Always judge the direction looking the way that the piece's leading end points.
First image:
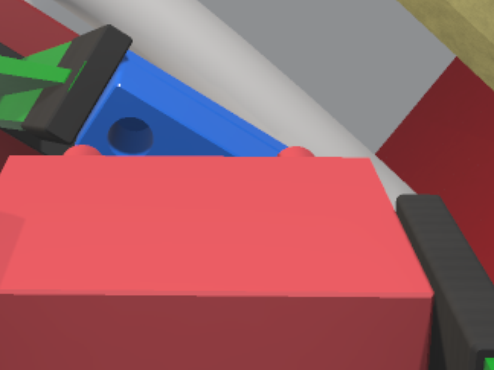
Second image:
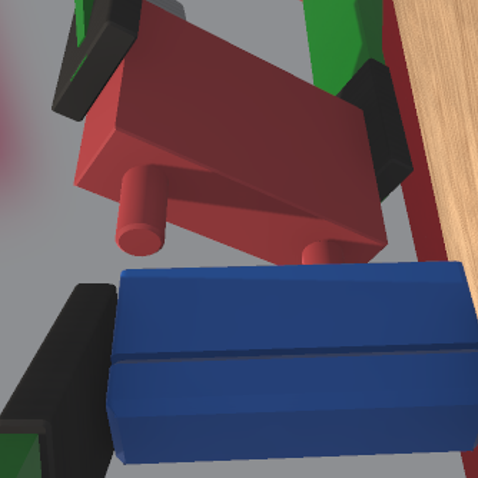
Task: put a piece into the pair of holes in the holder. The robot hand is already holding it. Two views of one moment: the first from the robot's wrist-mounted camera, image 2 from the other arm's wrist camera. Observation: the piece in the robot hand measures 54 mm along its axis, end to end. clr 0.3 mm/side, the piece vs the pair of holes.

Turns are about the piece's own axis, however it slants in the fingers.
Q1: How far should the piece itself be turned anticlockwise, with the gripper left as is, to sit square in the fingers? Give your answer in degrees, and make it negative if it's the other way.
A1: 0
